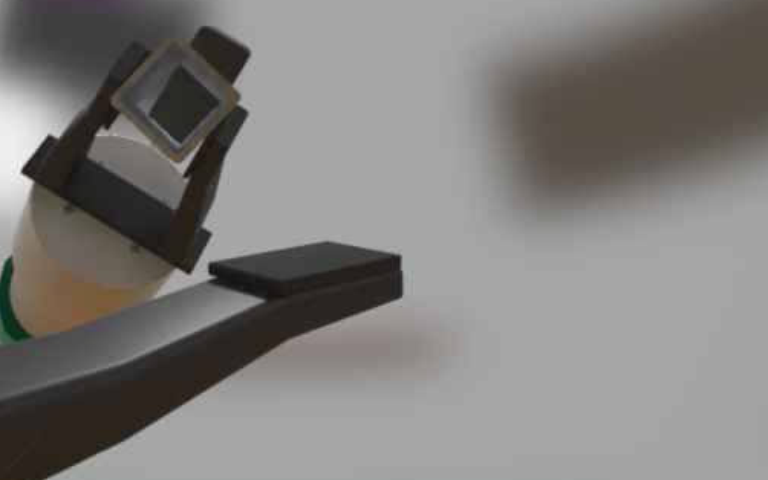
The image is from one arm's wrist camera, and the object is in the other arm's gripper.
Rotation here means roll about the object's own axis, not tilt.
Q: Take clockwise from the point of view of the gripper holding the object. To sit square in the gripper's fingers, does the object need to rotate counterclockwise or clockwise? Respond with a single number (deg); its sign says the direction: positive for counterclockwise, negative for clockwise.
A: -11
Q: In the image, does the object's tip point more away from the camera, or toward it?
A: toward
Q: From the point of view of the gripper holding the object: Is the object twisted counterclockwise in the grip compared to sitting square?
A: yes
